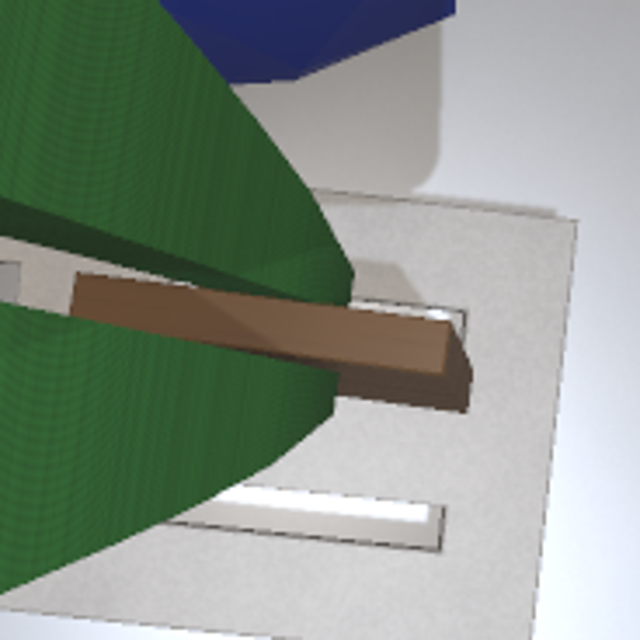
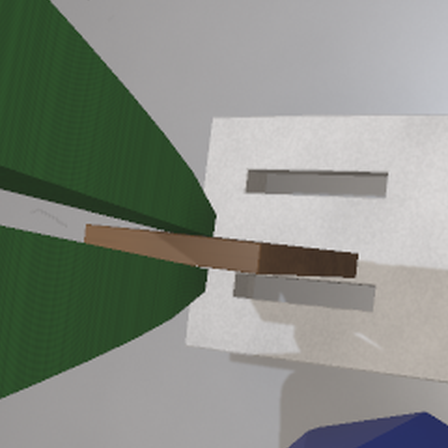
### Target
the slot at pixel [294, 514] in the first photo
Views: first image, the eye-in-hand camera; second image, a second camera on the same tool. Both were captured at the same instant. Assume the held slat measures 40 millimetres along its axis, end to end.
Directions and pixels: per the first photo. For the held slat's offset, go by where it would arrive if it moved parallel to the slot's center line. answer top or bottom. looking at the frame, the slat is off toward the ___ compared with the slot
top

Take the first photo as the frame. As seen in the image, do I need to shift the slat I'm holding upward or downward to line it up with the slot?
downward
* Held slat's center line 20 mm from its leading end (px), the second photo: [229, 252]

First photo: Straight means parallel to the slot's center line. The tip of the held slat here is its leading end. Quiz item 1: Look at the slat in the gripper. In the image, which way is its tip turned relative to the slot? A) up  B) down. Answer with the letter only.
B

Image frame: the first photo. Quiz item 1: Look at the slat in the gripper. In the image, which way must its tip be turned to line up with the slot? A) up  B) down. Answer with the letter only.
A
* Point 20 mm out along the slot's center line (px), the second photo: [255, 163]

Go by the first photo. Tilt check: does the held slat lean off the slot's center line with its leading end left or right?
Right

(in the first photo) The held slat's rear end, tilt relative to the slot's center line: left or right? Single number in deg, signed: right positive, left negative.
-8
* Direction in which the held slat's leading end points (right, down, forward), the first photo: [0.02, 0.04, 1.00]
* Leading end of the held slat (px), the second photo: [278, 256]
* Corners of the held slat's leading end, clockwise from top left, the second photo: [206, 235], [358, 253], [356, 278], [204, 258]
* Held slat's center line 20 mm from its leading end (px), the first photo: [290, 349]
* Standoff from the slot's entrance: 7.7 mm
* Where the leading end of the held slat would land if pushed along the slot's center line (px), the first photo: [317, 372]
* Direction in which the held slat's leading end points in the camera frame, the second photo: [0.40, -0.03, 0.92]
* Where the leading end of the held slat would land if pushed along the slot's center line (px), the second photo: [300, 260]
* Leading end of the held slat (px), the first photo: [318, 371]
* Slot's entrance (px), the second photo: [313, 182]

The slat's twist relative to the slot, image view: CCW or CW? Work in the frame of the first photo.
CW

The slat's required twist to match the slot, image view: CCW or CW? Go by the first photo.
CCW

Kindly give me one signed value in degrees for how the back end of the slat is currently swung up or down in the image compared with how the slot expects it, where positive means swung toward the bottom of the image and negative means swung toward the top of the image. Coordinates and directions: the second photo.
+3°

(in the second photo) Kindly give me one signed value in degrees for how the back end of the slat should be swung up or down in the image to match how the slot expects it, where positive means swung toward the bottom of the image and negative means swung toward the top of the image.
-3°
